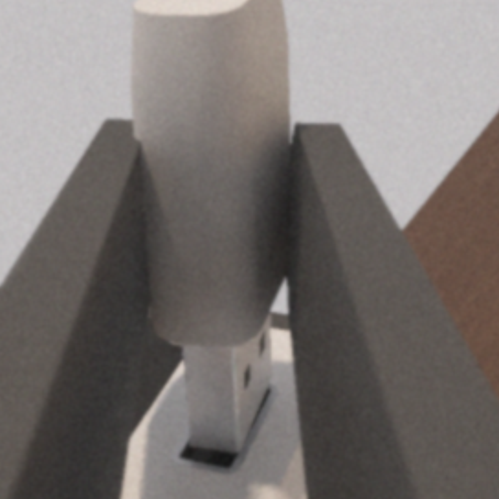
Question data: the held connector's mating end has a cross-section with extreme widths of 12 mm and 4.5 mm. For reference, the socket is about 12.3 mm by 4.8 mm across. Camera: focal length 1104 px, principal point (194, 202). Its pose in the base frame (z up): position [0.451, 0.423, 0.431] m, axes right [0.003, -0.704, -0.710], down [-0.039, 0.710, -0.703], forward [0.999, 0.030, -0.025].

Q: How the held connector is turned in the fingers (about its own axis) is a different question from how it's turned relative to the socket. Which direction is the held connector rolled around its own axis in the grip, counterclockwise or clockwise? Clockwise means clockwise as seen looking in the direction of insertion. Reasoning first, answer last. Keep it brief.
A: Across its tip, its midline runs from (209, 406) to (257, 413)
Square in the fingers, that would run from (208, 410) to (258, 409)
So it's rolled about 16° clockwise
So: Clockwise
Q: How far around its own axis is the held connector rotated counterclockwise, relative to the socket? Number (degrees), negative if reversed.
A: +3
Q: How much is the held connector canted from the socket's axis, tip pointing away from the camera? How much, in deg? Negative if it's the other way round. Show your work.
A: Tip at (233, 410)
30 mm back along its center line: (215, 95)
If it were straight, that would be at (228, 94)
The difference has a component of 1.2 px towards the camera
At about 4.28 px/mm, that's 1.2 / 4.28 = 0.3 mm
Its back end leans asin(0.3 / 30) = 1° that way, so its tip points away from the camera
So: +1
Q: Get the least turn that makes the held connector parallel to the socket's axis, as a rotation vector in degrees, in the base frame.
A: [2, 0, 1]
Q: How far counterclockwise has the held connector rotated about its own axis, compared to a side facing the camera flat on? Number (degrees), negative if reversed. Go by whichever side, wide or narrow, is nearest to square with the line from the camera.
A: -18
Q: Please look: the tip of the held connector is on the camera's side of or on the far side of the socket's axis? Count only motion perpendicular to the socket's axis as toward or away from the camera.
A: Far side
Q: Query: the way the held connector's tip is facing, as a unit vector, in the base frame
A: [0.39, 0.61, -0.69]
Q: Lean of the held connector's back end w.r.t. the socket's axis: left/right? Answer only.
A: Left
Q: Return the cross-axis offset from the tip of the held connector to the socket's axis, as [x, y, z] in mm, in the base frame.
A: [-1.3, 0.8, 0.0]
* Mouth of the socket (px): (227, 422)
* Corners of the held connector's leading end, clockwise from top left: (227, 369), (273, 375), (239, 455), (189, 447)
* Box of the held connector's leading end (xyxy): [189, 369, 273, 455]
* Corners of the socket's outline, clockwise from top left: (223, 380), (272, 389), (230, 470), (177, 458)
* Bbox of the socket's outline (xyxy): [177, 380, 272, 470]
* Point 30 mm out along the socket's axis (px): (221, 104)
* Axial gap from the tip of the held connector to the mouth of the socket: 0.3 mm
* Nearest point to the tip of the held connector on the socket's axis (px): (227, 419)
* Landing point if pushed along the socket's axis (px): (233, 412)
